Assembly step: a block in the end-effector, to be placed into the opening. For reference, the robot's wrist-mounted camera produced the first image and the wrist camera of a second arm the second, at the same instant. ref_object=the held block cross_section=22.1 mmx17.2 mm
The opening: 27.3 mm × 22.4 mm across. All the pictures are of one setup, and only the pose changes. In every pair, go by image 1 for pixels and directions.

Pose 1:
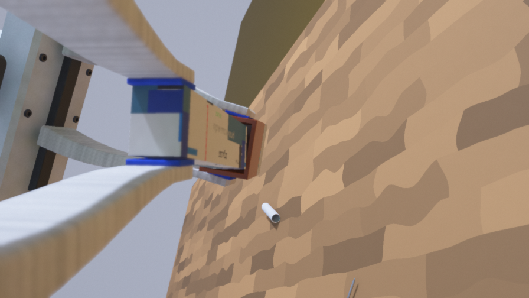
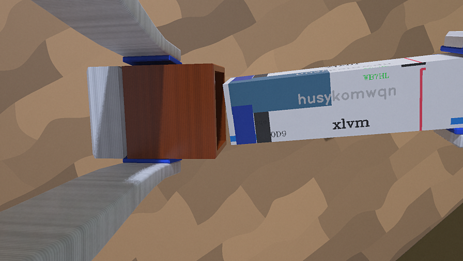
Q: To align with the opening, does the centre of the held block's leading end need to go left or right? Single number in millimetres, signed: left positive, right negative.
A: 2
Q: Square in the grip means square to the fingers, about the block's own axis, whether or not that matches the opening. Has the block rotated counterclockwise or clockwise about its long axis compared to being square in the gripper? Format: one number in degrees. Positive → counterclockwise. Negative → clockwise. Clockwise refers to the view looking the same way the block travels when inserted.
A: 0.1
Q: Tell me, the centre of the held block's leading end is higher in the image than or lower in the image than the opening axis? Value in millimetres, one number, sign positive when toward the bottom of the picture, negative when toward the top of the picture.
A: 1
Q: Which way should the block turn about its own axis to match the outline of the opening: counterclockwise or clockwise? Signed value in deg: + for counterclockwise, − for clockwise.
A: -8.5
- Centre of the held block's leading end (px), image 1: (230, 147)
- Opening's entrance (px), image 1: (227, 145)
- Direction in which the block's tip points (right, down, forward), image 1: [0.18, 0.09, 0.98]

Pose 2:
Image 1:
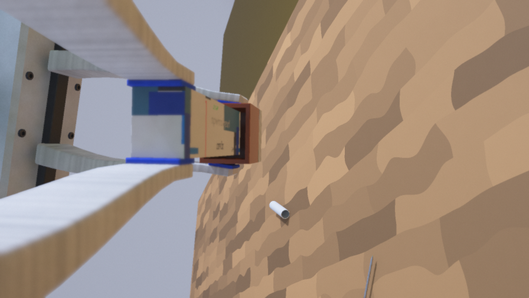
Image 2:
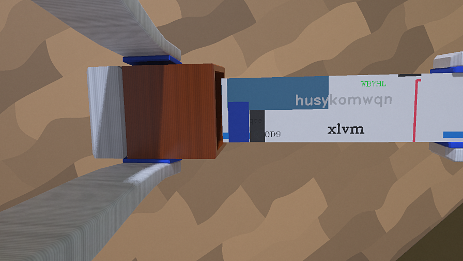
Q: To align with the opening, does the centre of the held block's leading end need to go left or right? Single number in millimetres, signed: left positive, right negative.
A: 0
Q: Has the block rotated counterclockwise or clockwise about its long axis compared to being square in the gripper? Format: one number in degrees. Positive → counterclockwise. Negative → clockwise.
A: 0.0
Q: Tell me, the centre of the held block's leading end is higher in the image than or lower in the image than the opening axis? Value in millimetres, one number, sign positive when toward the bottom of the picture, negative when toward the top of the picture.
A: 0
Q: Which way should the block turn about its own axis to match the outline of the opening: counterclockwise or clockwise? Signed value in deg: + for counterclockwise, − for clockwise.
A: 0.0
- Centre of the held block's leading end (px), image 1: (223, 133)
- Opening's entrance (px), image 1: (224, 133)
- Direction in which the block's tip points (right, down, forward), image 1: [0.13, 0.00, 0.99]

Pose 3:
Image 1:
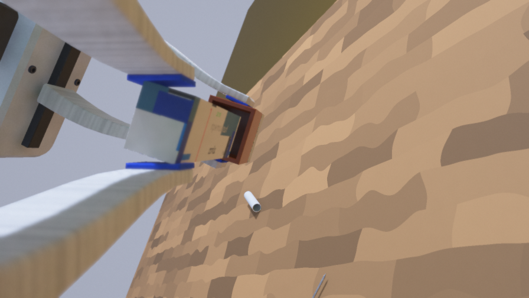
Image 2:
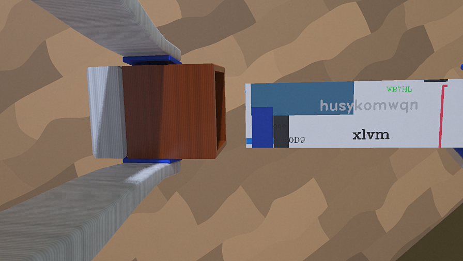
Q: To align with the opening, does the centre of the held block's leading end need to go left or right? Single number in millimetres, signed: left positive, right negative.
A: -1
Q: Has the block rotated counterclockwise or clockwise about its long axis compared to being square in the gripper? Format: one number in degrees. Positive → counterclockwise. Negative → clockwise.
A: -16.8
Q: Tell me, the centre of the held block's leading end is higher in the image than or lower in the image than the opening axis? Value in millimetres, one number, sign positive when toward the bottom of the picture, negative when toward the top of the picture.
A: 2
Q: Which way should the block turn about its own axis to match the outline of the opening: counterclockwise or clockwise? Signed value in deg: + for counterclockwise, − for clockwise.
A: 0.0
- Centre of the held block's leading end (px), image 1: (219, 132)
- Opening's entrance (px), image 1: (224, 129)
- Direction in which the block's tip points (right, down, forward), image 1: [0.10, -0.01, 0.99]
